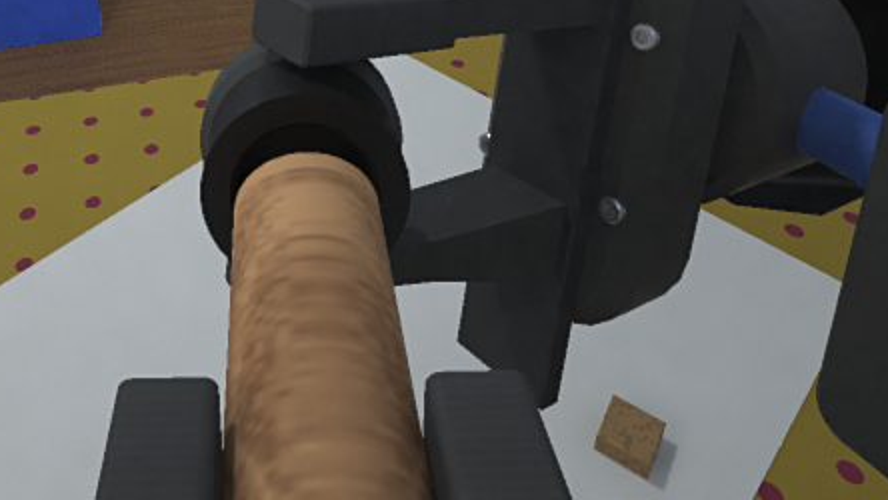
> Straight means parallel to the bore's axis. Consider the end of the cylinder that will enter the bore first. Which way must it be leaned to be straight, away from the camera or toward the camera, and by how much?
Away from the camera, 12°
